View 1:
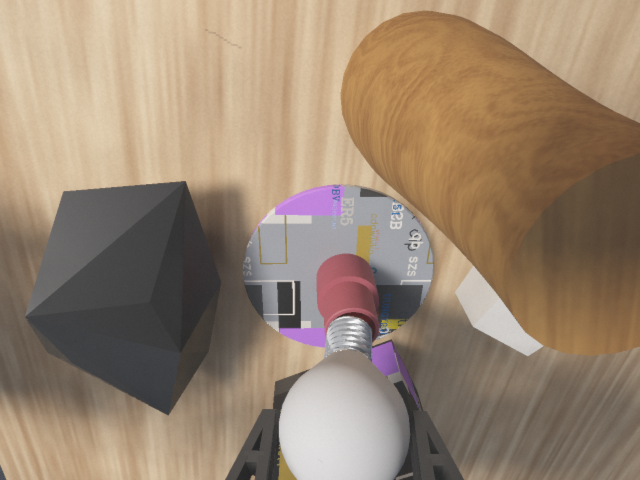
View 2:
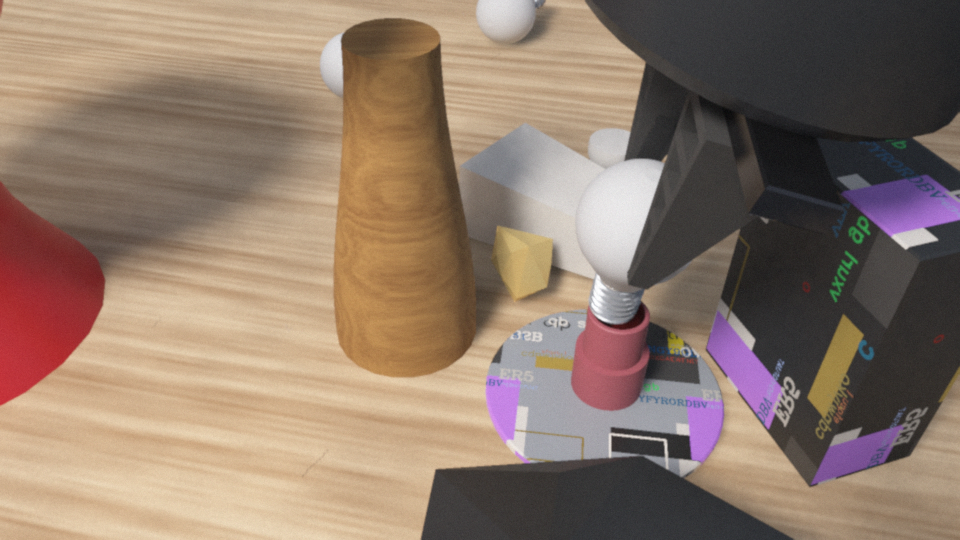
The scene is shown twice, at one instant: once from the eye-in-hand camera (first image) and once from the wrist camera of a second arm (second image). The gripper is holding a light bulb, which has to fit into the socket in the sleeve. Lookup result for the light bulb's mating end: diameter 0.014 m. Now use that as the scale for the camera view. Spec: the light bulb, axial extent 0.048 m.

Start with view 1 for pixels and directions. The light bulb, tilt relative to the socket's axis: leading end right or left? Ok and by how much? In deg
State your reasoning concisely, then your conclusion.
Leading end at (349, 331)
30 mm back along its center line: (344, 418)
If it were straight, that would be at (360, 412)
The difference has a component of 16.8 px left
At about 4.05 px/mm, that's 16.8 / 4.05 = 4.1 mm
Its tail end leans asin(4.1 / 30) = 8° that way, so its leading end points right
Answer: Right, 8°

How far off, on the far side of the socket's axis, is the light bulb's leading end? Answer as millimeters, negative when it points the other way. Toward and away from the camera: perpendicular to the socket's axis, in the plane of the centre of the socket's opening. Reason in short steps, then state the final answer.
View 1: leading end at (349, 331), socket at (352, 330)
View 2: leading end at (612, 305), socket at (619, 311)
Let g be the gap along the axis, d the offset away from view 1's camera, and s the offset to the right in view 1
s ≈ -0.9 mm
In view 1 it looks 0.1 mm out along the axis: 0.65 g + 0.76 d = 0.1
In view 2 it looks -2.1 mm across the axis (right is positive): 0.96 d - 0.28 s = -2.1
Solving: g = 3.0 mm, d = -2.5 mm
Answer: -2.5

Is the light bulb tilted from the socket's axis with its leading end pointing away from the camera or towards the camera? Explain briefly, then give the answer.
If it were straight, the light bulb would be seen about 41° from end-on
It's seen about 45° from end-on
Its tail end leans 45 - 41 = 4° away from the camera, so its leading end points towards the camera
Answer: Towards
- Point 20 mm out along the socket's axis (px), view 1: (359, 378)
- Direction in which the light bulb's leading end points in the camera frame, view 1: [0.10, -0.55, 0.83]
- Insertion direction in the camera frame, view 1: [-0.03, -0.48, 0.88]
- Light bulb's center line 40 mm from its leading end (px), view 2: (646, 200)
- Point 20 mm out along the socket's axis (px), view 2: (628, 256)
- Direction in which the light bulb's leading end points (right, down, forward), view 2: [-0.08, 0.66, 0.75]
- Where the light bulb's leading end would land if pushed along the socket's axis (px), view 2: (610, 313)
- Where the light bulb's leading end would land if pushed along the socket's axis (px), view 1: (348, 325)

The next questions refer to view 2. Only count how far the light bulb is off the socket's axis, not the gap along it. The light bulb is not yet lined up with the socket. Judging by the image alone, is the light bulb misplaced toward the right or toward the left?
Toward the left

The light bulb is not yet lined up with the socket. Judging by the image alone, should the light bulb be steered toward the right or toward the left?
Toward the right
